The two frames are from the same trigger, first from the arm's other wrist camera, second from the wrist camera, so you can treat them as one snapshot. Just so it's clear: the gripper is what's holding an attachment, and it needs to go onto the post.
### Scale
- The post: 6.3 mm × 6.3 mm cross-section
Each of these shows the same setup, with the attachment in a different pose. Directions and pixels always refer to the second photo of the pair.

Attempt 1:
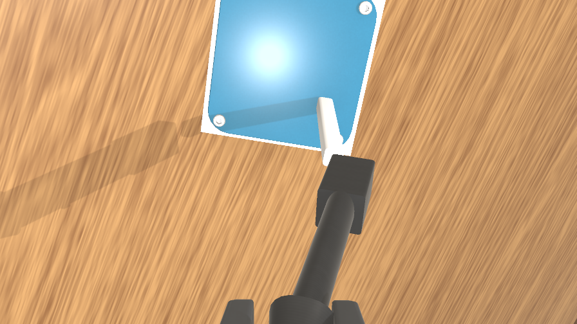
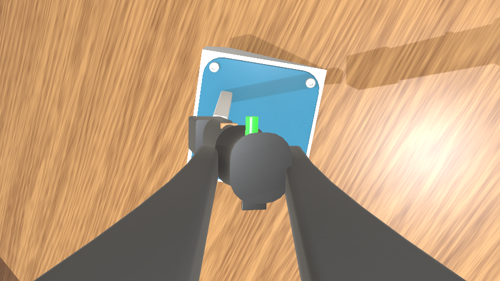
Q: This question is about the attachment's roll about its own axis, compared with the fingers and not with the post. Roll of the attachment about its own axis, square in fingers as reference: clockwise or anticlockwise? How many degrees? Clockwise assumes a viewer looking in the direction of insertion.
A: clockwise, 2°
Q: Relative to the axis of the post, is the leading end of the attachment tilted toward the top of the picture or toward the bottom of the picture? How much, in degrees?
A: down, 8°
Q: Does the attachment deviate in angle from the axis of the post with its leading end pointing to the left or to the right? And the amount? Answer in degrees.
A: left, 14°
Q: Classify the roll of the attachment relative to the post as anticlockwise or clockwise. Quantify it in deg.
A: anticlockwise, 7°
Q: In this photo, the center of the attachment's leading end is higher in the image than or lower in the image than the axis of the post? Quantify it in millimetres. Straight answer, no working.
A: lower, 0.4 mm
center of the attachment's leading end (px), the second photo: (205, 132)

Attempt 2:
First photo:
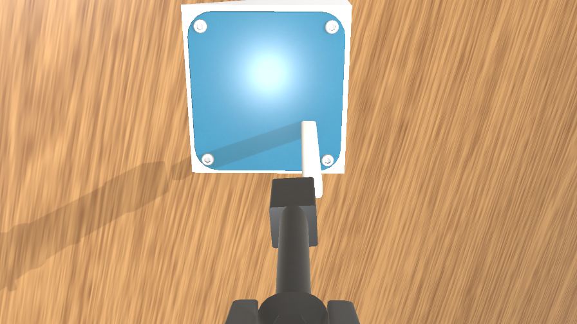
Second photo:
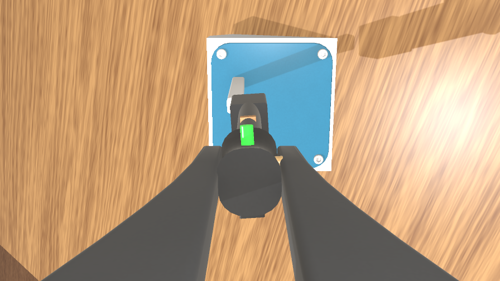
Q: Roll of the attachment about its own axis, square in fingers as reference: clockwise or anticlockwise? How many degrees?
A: anticlockwise, 4°
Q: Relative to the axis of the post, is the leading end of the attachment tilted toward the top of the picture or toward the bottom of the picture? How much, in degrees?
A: 0°
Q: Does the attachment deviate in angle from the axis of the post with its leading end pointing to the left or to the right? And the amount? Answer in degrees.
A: 0°
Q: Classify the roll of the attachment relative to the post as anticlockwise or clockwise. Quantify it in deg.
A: anticlockwise, 4°
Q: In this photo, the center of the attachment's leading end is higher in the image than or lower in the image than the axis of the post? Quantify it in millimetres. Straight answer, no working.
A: lower, 0.5 mm
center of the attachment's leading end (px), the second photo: (249, 110)

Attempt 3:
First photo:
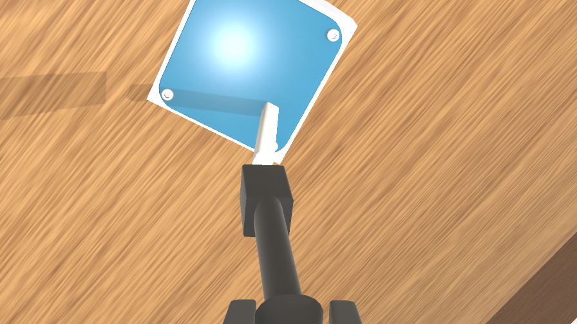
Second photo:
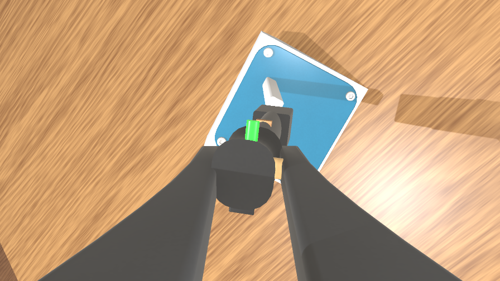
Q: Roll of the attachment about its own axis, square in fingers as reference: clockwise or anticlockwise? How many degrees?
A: clockwise, 6°
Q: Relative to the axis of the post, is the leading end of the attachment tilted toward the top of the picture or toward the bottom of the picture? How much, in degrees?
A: down, 5°
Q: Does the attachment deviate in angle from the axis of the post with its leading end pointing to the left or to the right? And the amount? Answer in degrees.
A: right, 8°
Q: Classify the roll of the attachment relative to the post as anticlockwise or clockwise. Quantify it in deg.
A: anticlockwise, 22°
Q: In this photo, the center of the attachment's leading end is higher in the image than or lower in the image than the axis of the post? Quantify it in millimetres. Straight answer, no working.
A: lower, 2.4 mm
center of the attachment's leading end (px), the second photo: (275, 122)

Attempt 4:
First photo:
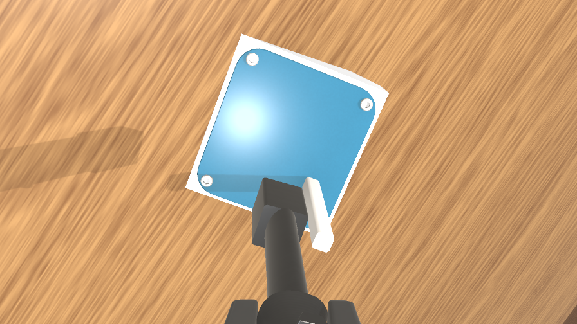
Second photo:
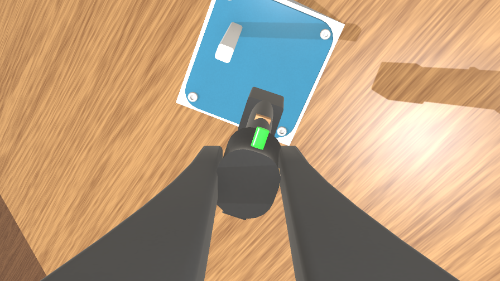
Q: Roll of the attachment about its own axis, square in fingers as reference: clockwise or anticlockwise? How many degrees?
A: clockwise, 18°
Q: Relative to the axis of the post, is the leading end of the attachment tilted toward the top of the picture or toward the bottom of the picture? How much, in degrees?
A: down, 5°
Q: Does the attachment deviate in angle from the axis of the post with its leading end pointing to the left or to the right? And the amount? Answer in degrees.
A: right, 2°
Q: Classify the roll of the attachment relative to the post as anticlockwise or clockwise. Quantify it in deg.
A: anticlockwise, 4°
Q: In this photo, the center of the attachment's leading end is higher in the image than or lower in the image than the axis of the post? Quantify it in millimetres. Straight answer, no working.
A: lower, 18.5 mm
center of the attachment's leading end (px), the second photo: (263, 106)

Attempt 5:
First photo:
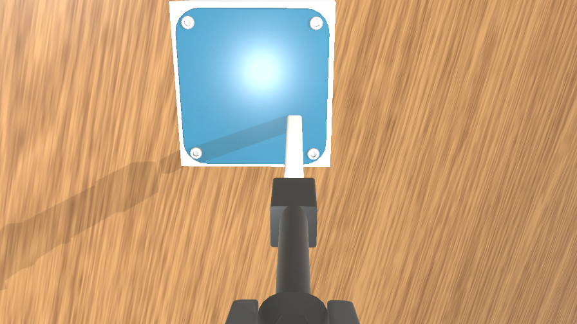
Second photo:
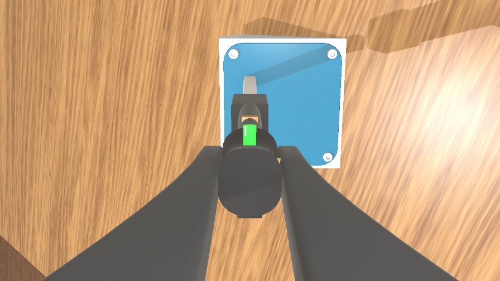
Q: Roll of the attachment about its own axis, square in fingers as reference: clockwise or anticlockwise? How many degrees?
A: 0°
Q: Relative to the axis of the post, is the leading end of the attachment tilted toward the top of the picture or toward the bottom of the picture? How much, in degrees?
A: 0°
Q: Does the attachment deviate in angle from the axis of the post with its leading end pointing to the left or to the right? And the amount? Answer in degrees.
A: 0°
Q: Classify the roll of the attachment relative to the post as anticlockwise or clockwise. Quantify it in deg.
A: 0°
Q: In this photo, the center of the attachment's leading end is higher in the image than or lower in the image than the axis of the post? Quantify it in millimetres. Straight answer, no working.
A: 0.0 mm
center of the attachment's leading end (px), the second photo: (249, 110)

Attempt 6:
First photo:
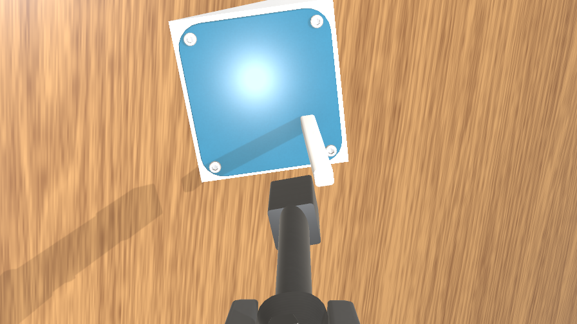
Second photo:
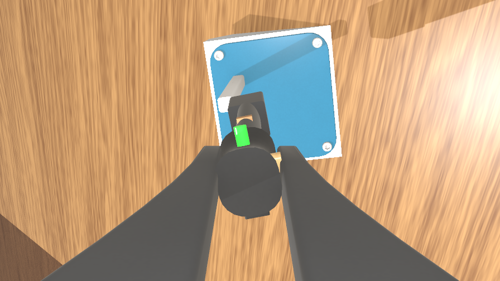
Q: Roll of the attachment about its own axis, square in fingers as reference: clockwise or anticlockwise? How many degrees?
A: anticlockwise, 11°
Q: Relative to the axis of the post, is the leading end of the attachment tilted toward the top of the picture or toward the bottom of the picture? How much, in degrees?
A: down, 1°
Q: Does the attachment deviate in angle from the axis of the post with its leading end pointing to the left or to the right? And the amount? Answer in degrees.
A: left, 4°
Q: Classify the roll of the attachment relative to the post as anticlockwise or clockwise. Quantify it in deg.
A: anticlockwise, 4°
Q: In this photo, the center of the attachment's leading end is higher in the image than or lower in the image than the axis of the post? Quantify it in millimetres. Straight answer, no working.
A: higher, 0.6 mm
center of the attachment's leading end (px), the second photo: (249, 110)
